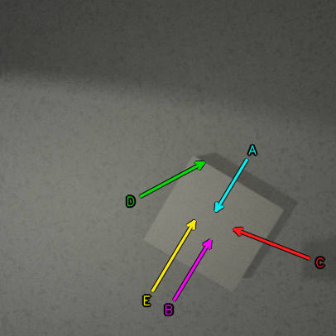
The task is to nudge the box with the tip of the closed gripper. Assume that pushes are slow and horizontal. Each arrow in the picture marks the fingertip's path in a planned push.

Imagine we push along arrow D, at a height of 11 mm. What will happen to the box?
It slides, and turns clockwise by about 25° (seen from above).
